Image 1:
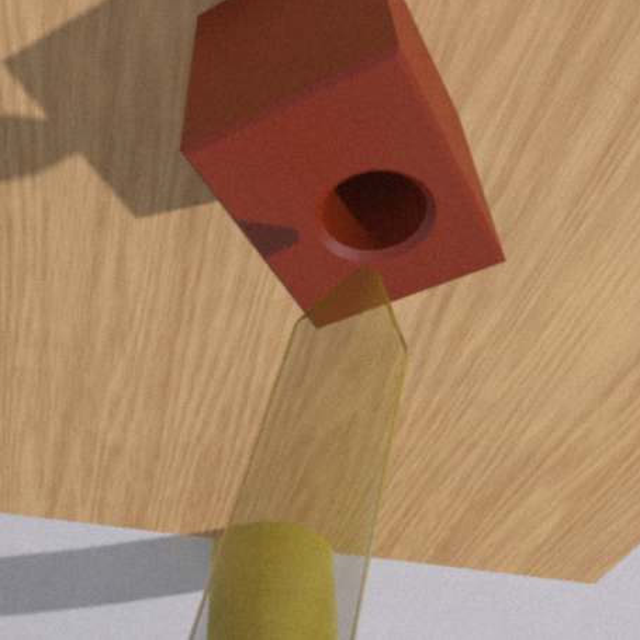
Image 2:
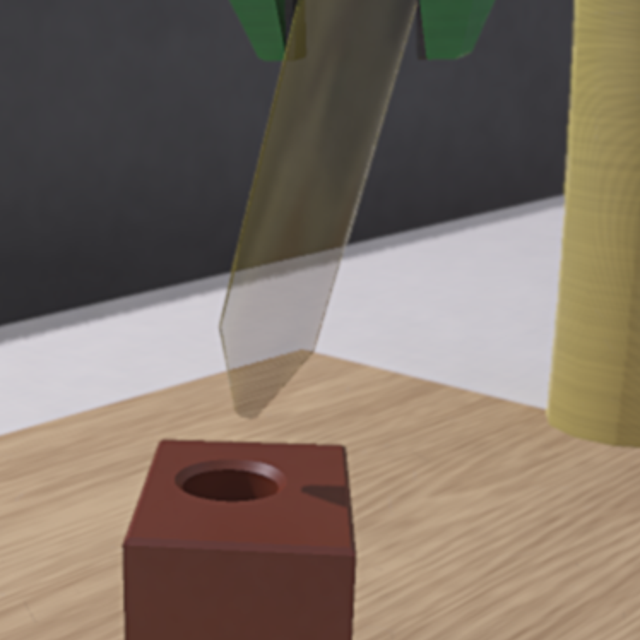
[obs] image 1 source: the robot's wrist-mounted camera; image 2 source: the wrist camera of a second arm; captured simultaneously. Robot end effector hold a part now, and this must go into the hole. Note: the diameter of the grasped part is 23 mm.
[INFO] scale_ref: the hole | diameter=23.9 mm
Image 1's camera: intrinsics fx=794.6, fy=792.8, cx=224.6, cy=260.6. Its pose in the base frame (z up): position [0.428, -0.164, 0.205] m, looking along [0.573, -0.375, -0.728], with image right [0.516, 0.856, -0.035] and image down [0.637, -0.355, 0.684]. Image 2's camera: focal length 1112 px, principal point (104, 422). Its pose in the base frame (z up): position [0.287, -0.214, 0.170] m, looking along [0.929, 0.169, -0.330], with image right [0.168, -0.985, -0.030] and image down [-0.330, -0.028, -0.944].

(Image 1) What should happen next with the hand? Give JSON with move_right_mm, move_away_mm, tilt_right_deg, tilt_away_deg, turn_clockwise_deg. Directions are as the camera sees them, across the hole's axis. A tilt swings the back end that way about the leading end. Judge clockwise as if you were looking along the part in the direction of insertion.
{"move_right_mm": 3.5, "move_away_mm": -1.1, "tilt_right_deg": 15, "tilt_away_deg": 4, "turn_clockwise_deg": 0}
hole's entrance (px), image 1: (374, 217)
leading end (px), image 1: (367, 277)
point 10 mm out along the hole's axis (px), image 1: (379, 247)
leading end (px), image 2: (246, 412)
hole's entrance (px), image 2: (230, 479)
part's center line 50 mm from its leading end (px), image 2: (299, 216)
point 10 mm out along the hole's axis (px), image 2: (230, 441)
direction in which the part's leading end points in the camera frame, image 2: [-0.17, 0.86, 0.48]
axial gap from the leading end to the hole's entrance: 17.6 mm
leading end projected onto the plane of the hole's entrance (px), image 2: (245, 480)
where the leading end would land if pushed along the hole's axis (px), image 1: (359, 223)

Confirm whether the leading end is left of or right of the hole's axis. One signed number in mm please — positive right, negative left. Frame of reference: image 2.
+3.7

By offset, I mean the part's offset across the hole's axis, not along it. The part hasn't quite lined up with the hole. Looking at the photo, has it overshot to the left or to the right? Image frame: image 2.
It has overshot to the right.

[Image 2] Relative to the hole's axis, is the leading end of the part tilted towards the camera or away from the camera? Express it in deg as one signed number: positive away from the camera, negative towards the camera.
+9
